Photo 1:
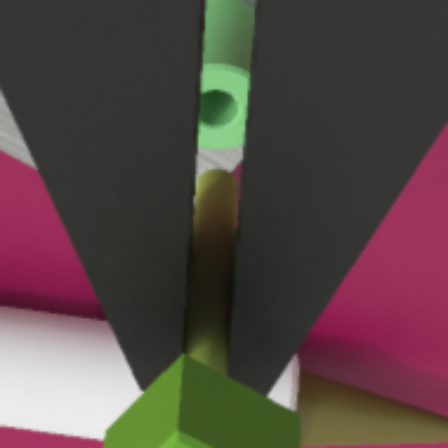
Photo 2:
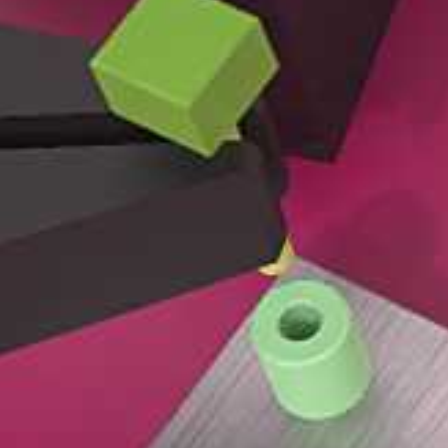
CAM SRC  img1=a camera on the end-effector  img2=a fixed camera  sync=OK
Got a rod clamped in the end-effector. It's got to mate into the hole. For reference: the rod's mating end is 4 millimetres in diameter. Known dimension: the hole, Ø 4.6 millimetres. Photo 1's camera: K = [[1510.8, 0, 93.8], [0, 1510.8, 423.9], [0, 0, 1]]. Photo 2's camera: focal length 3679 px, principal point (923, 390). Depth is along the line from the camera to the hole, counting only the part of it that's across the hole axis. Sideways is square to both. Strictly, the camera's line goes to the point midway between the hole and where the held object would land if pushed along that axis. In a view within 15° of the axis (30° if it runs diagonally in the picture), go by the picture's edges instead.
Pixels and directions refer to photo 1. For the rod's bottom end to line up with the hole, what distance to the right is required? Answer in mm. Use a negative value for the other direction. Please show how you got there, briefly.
Tip at (217, 185), hole at (216, 110)
Gap along the axis ≈ 11.8 mm
Pushed straight in, it lands at (222, 109)
Its miss has a component of 6.7 px to the right
Scale that way ≈ 9.77 px/mm
Offset = 6.7 / 9.77 = 0.7 mm
Answer: -0.7
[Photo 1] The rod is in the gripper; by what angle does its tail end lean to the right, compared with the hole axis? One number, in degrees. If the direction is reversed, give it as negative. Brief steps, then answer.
Tip at (217, 185)
30 mm back along its center line: (202, 410)
If it were straight, that would be at (201, 417)
The difference has a component of 0.5 px to the right
At about 11.87 px/mm, that's 0.5 / 11.87 = 0.0 mm
Its tail end leans asin(0.0 / 30) = 0° that way
Answer: 0
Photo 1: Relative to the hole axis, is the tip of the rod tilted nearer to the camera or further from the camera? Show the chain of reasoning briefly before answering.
Tip at (217, 185)
30 mm back along its center line: (202, 410)
If it were straight, that would be at (201, 417)
The difference has a component of 6.7 px nearer to the camera
At about 7.75 px/mm, that's 6.7 / 7.75 = 0.9 mm
Its tail end leans asin(0.9 / 30) = 2° that way, so its tip points further from the camera
Answer: Further
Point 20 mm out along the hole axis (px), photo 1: (206, 242)
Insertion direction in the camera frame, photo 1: [0.10, -0.76, 0.64]
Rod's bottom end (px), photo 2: (275, 258)
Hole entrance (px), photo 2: (299, 321)
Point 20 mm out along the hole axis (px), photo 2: (258, 221)
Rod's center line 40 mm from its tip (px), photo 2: (172, 38)
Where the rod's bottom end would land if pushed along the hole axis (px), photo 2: (298, 315)
